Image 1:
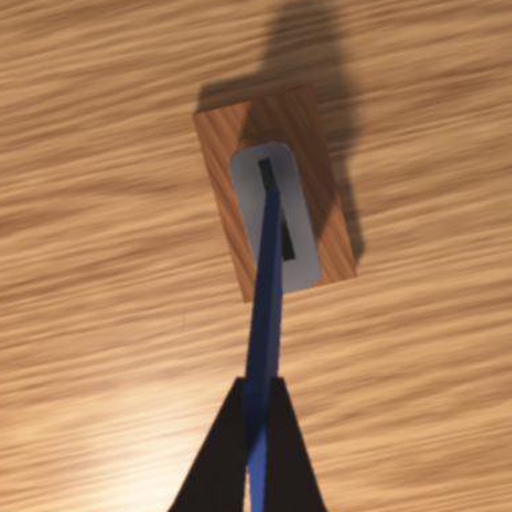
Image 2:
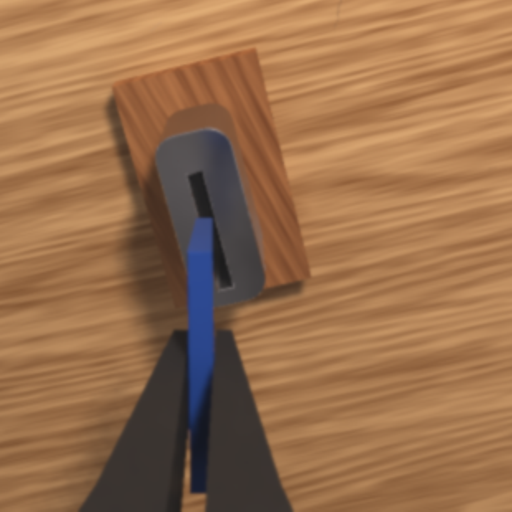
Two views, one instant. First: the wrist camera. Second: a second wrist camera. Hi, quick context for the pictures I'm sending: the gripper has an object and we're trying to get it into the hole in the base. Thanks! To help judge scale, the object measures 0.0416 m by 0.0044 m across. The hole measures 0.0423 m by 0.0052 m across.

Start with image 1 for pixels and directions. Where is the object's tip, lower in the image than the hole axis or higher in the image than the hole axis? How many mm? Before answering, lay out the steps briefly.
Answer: Tip at [274, 245], hole at [276, 210]
Gap along the axis ≈ 45.4 mm
Pushed straight in, it lands at [276, 211]
Its miss has a component of 0.8 px toward the bottom of the picture
Scale that way ≈ 2.44 px/mm
Offset = 0.8 / 2.44 = 0.3 mm
Final answer: Lower, 0.3 mm
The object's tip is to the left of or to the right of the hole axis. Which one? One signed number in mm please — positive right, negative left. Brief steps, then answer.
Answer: Tip at [274, 245], hole at [276, 210]
Gap along the axis ≈ 45.4 mm
Pushed straight in, it lands at [276, 211]
Its miss has a component of 0.3 px right
Scale that way ≈ 2.52 px/mm
Offset = 0.3 / 2.52 = 0.1 mm
Final answer: 0.1
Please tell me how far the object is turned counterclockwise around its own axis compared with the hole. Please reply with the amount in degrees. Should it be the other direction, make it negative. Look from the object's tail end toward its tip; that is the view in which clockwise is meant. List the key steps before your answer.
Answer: Across its tip, its midline runs from [268, 245] to [281, 245]
Matched to the hole, that would run from [268, 247] to [281, 244]
So it's rolled about 13° clockwise
Final answer: -13
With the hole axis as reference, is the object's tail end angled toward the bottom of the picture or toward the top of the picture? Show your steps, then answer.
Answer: Tip at [274, 245]
50 mm back along its center line: [266, 353]
If it were straight, that would be at [271, 305]
The difference has a component of 52.0 px toward the bottom of the picture
At about 3.59 px/mm, that's 52.0 / 3.59 = 14.5 mm
Its tail end leans asin(14.5 / 50) = 17° that way, so its tip points toward the top of the picture
Final answer: Down
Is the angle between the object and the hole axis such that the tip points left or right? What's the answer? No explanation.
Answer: Right
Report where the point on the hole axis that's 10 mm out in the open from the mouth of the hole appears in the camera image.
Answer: [276, 217]
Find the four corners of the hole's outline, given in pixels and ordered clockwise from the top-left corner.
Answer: [256, 161], [269, 157], [295, 258], [283, 261]
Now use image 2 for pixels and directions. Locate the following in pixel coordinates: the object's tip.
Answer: [205, 292]
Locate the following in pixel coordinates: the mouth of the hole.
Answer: [210, 232]
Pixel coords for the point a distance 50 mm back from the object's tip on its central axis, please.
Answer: [203, 331]
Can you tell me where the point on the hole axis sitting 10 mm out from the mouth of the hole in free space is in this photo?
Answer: [209, 243]
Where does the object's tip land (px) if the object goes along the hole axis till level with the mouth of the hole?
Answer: [210, 231]
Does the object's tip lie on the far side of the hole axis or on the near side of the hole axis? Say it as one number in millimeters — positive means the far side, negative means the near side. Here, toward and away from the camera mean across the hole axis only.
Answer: -0.3
